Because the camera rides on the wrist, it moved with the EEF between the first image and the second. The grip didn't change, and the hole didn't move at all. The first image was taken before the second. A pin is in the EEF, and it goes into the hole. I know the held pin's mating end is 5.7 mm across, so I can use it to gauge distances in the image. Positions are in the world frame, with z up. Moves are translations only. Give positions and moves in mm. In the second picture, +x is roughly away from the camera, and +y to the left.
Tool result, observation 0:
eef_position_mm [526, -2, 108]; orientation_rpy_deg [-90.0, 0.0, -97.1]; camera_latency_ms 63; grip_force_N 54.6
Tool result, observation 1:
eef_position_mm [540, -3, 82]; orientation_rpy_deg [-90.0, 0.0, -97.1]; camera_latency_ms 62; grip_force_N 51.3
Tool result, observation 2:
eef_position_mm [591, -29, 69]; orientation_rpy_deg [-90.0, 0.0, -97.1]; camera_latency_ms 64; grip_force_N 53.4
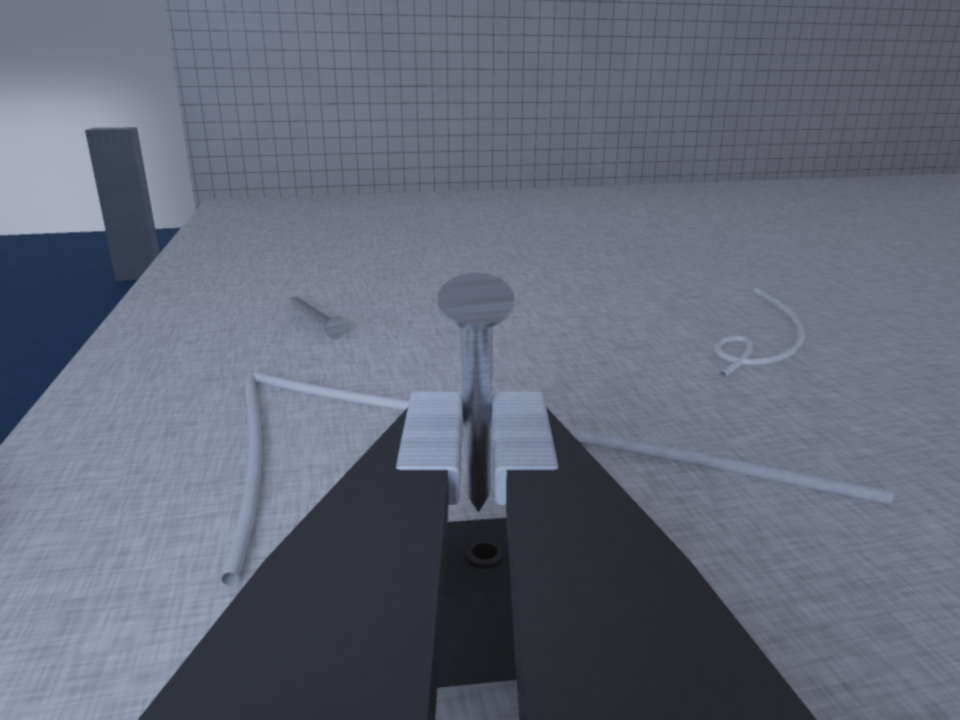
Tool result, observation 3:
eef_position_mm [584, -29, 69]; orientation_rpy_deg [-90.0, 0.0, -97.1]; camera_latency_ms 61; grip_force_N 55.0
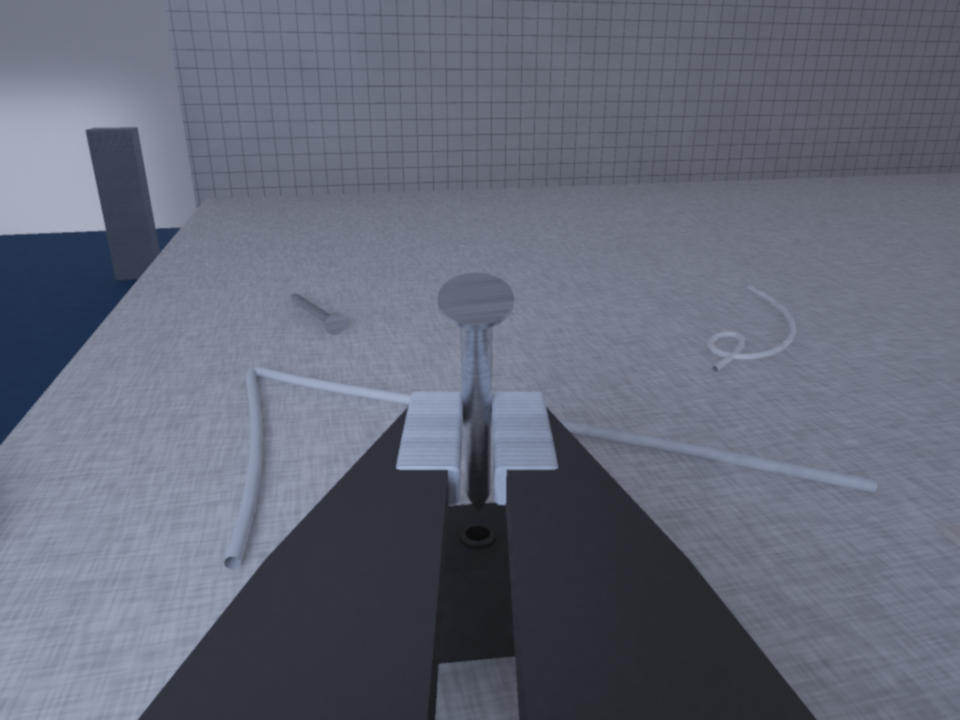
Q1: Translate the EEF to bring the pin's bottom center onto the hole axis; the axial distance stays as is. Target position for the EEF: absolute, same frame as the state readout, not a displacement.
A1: [584, -29, 69]

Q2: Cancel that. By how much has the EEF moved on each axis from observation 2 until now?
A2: [-7, 0, 0]
